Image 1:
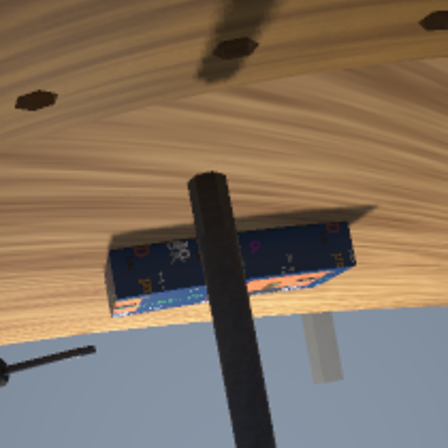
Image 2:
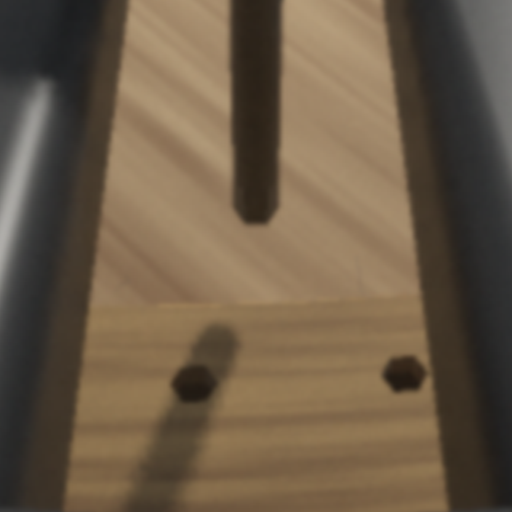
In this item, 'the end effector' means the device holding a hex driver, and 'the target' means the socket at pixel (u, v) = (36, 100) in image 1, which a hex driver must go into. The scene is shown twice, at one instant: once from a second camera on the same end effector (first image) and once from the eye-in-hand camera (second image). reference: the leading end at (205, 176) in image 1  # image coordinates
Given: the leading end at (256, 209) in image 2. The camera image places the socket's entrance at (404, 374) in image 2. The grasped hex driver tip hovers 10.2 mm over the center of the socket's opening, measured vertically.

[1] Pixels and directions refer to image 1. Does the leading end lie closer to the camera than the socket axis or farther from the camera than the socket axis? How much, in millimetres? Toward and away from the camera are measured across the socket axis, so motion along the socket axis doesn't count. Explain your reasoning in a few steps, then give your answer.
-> Image 1: leading end at (205, 176), socket at (36, 100)
Image 2: leading end at (256, 209), socket at (404, 374)
Let g be the gap along the axis, d the offset away from image 1's camera, and s the offset to the right in image 1
s ≈ 22.6 mm
In image 1 it looks 15.7 mm out along the axis: 0.89 g + 0.45 d - 0.06 s = 15.7
In image 2 it looks 19.1 mm out along the axis: 0.42 g + 0.91 d - 0.05 s = 19.1
Solving: g = 10.3 mm, d = 17.5 mm
So: 17.5 mm farther
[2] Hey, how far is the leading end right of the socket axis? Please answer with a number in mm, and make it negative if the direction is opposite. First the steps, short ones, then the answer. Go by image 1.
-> Leading end at (205, 176), socket at (36, 100)
Gap along the axis ≈ 10.2 mm
Pushed straight in, it lands at (195, 120)
Its miss has a component of 153.4 px right
Scale that way ≈ 6.77 px/mm
Offset = 153.4 / 6.77 = 22.7 mm
So: 22.7
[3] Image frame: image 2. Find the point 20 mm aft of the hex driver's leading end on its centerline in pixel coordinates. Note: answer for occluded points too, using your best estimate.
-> (256, 130)
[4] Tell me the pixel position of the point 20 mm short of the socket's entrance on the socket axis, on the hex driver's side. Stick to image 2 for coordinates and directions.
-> (416, 309)
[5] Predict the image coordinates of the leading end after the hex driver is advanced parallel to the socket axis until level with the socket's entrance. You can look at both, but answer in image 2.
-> (256, 245)
